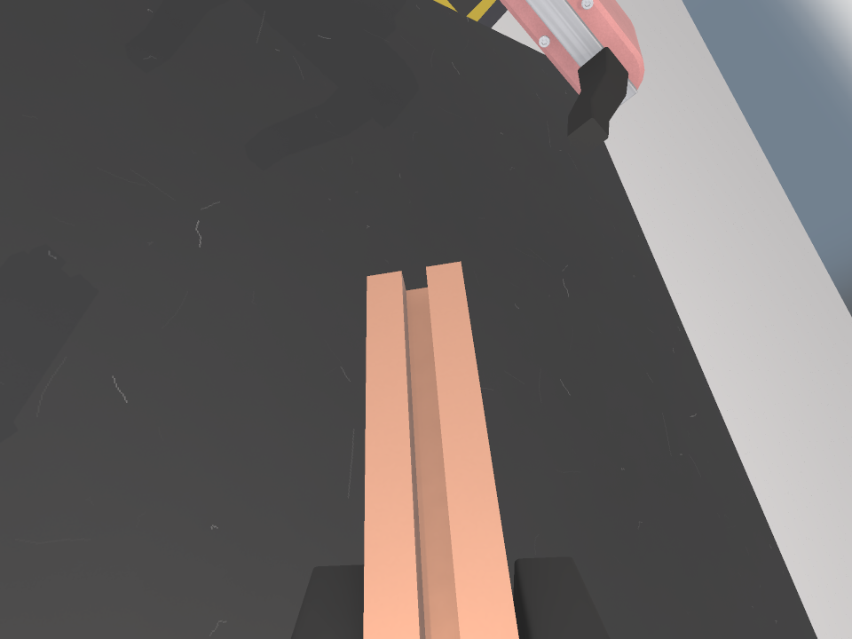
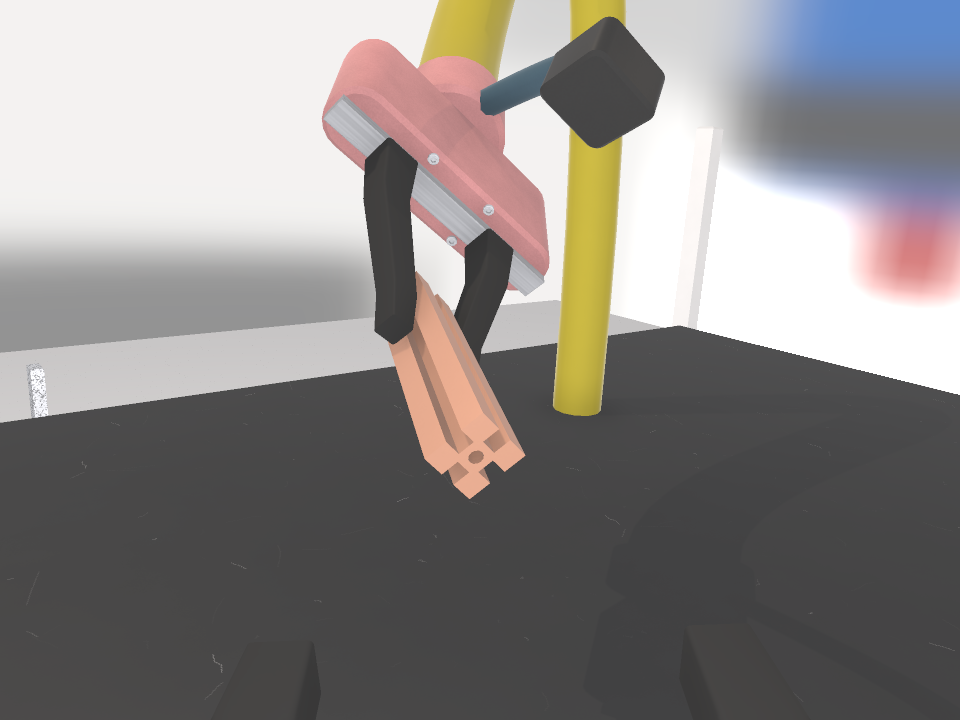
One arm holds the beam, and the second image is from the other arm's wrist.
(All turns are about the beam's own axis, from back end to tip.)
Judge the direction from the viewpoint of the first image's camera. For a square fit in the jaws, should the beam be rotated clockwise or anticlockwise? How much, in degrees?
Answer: Clockwise, 8°
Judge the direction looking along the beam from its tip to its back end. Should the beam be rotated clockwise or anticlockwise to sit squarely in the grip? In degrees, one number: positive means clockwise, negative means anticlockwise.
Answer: -8
